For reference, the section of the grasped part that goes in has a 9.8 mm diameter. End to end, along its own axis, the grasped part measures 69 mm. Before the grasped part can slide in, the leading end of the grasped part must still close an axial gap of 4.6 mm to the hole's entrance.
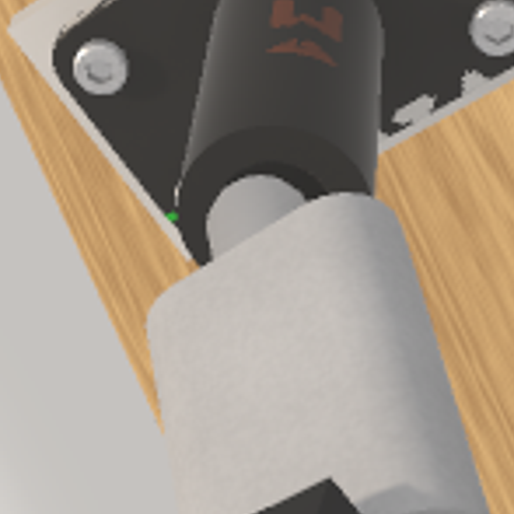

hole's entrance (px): (275, 215)
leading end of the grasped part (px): (255, 209)
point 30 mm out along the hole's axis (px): (253, 392)
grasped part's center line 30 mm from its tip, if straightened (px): (229, 390)
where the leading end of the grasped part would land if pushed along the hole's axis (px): (258, 185)
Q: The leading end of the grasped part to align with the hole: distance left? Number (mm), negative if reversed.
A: -1.9
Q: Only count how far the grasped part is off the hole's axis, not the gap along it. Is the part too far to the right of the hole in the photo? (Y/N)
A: N
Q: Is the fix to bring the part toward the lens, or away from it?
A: Away from the lens, 3.0 mm.
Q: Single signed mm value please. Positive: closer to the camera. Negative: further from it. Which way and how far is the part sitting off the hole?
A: 3.0
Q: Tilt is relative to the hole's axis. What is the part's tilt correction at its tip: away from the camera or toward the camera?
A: The tip needs 10° away from the camera.
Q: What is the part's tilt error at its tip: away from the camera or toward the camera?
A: The tip is off by 10° toward the camera.
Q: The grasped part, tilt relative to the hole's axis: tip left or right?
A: left
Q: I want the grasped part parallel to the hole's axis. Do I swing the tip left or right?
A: right
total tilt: 17°
